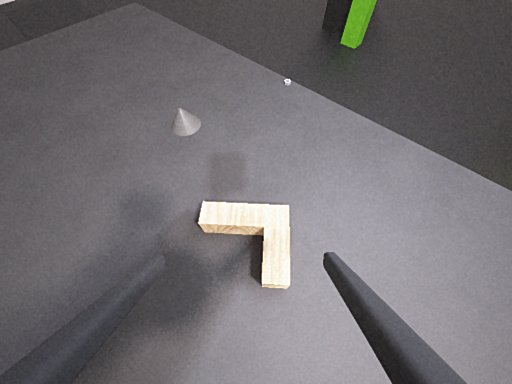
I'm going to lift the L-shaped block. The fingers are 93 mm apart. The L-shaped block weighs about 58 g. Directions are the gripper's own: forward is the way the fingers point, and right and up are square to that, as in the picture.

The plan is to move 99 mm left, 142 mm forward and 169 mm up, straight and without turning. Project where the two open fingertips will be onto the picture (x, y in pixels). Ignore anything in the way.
(117, 60) and (200, 58)

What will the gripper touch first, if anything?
Nothing

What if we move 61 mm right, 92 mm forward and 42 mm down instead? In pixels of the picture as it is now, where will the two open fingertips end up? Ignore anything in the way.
(265, 254) and (354, 253)

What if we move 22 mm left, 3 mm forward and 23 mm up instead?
(125, 224) and (284, 221)

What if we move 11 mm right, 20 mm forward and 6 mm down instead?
(193, 255) and (329, 253)

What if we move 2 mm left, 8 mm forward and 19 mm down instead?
(169, 284) and (315, 282)

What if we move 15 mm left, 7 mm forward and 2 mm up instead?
(145, 253) and (295, 251)

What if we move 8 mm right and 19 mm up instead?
(175, 230) and (338, 227)

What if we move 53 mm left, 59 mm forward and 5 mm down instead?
(135, 234) and (241, 232)

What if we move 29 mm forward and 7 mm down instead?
(183, 250) and (310, 248)
